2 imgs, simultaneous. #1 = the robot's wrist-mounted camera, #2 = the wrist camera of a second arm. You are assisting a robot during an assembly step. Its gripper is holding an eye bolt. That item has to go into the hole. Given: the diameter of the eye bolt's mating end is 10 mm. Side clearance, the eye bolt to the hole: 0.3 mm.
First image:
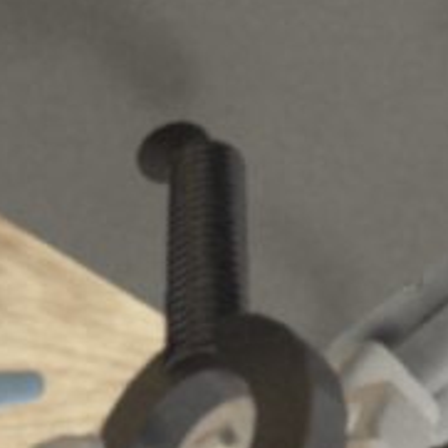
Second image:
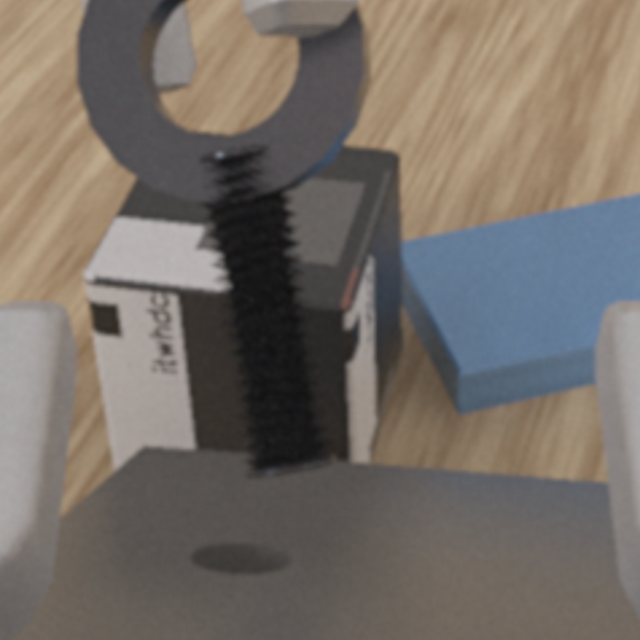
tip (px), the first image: (207, 166)
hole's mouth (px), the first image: (174, 153)
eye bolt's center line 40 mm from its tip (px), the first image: (207, 425)
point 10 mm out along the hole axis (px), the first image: (193, 201)
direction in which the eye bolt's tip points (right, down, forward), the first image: [0.00, -0.77, 0.63]
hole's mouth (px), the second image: (240, 558)
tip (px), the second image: (291, 470)
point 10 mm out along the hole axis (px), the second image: (244, 463)
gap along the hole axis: 9 mm
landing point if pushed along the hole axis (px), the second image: (287, 555)
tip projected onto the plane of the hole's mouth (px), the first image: (188, 123)
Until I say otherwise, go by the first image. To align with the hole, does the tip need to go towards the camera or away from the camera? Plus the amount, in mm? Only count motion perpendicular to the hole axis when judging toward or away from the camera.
away, 4 mm
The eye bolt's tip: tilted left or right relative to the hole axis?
right
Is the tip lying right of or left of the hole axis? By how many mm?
right, 3 mm
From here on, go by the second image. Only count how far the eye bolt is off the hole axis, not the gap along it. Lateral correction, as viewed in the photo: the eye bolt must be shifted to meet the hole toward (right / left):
Left
